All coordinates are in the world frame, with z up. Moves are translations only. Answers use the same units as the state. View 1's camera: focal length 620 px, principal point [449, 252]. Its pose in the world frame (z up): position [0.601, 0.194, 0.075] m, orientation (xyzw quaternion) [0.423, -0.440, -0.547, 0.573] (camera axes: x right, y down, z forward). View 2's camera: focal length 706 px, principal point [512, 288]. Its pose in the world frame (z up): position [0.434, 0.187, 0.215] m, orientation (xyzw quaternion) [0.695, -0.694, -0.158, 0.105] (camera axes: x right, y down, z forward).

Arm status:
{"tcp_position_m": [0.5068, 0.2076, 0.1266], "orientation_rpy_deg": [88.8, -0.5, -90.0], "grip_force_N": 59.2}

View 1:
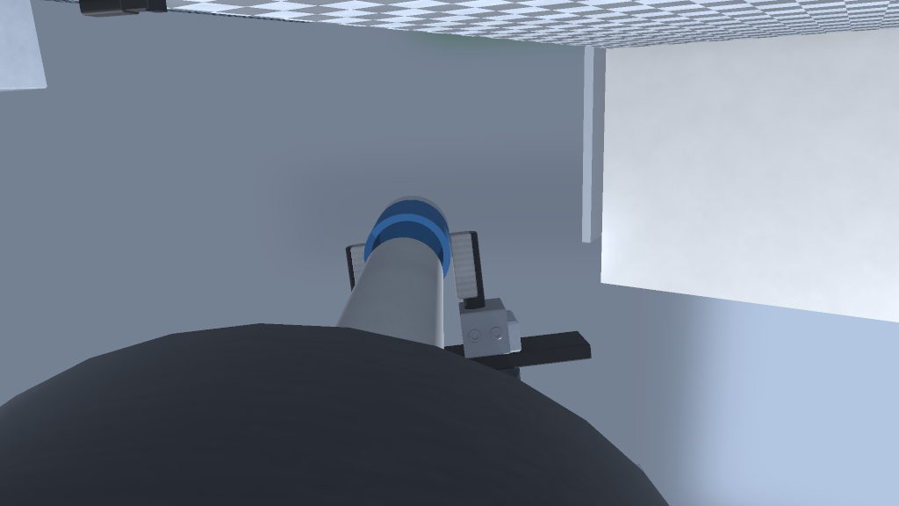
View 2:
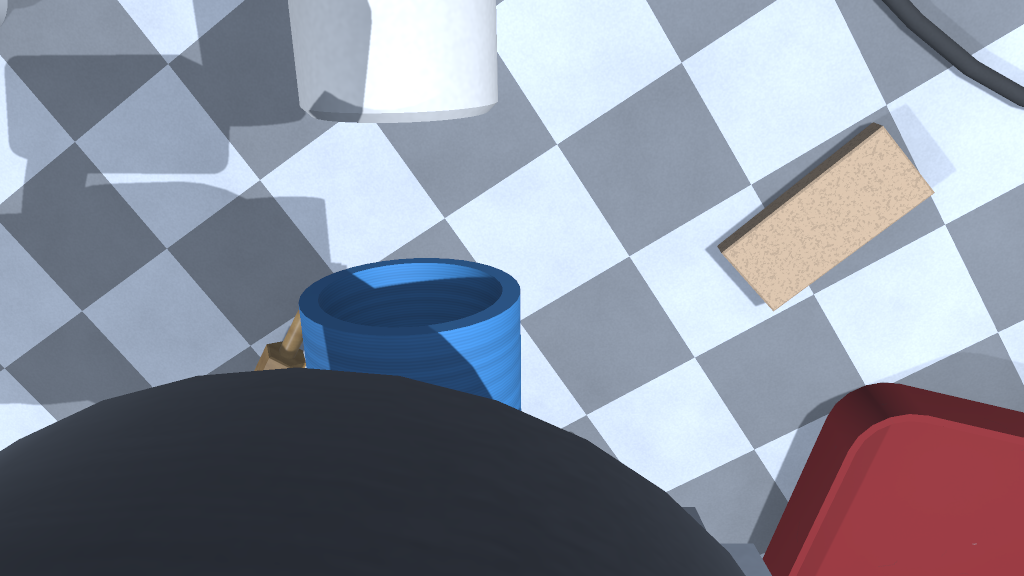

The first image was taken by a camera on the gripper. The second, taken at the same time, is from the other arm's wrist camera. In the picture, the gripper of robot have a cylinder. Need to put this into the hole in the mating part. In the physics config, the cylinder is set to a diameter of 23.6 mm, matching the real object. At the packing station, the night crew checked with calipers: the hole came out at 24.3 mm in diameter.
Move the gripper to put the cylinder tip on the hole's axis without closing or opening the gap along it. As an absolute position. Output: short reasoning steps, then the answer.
Now at [0.5068, 0.2076, 0.1266]
Move by [0.0000, 0.0002, 0.0000]
x: 0.5068 + 0.0000 = 0.5068
y: 0.2076 + 0.0002 = 0.2078
z: 0.1266 + 0.0000 = 0.1266
Final answer: [0.5068, 0.2078, 0.1266]
